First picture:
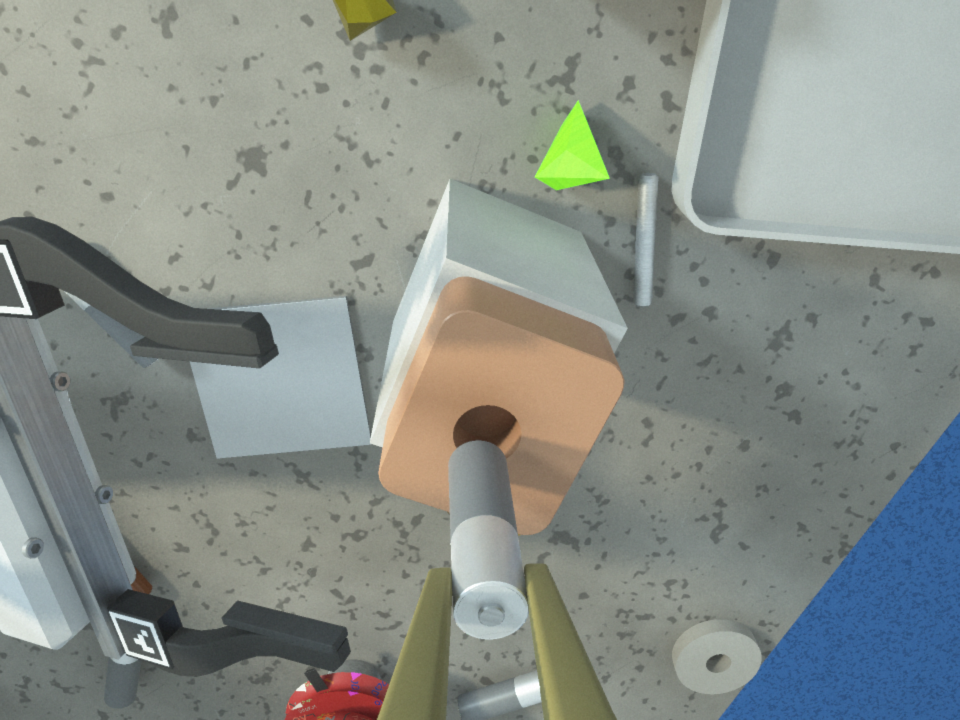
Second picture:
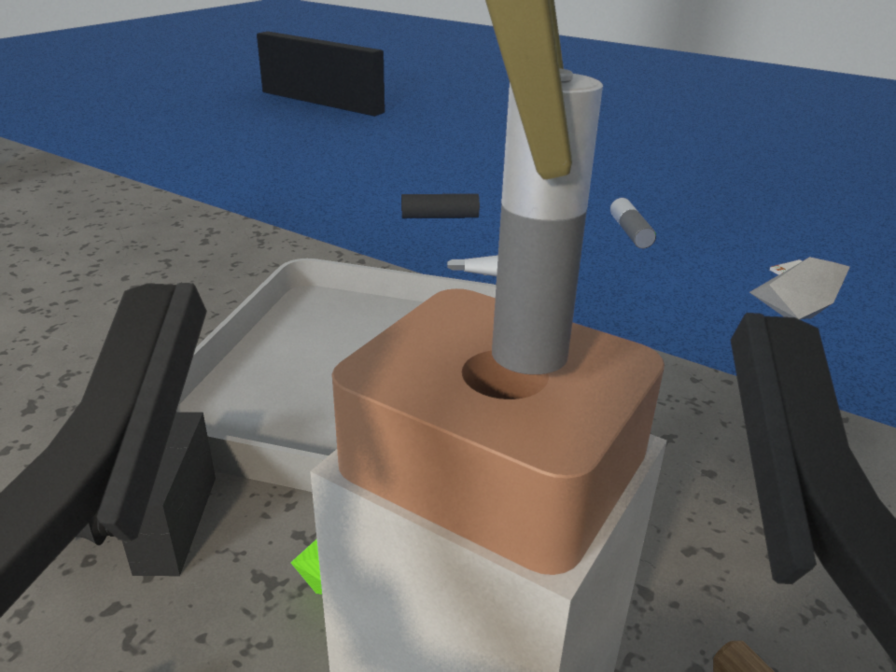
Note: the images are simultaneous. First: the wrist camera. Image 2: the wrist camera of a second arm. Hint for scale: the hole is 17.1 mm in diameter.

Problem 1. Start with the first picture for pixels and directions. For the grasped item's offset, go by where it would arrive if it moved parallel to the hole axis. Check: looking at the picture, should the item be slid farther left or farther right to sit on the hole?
Farther right
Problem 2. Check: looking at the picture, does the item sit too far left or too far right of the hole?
Too far left
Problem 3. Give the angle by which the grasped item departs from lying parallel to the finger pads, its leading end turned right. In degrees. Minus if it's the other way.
-2
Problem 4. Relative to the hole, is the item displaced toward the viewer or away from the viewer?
Away from the viewer
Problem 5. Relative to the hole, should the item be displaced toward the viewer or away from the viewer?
Toward the viewer
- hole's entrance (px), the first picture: [487, 435]
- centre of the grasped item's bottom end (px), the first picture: [477, 464]
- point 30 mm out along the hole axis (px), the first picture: [491, 507]
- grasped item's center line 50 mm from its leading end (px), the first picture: [491, 612]
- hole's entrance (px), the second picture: [505, 373]
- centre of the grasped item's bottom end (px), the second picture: [529, 355]
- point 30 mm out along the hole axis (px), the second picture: [515, 232]
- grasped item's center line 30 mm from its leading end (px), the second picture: [544, 203]
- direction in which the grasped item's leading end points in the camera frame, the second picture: [-0.03, 0.87, 0.50]
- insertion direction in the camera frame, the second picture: [-0.02, 0.85, 0.53]
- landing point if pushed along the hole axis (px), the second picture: [526, 383]
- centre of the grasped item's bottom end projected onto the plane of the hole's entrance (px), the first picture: [476, 450]
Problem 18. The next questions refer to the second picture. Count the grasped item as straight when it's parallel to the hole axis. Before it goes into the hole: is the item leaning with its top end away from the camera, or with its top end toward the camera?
away
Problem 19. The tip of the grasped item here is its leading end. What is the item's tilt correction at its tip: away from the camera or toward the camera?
The tip needs 2° away from the camera.
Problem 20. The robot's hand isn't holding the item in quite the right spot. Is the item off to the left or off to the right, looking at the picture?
It's off to the right.
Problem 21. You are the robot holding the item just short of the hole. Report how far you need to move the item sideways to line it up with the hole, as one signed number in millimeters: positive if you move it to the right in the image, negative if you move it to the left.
-4.4 mm
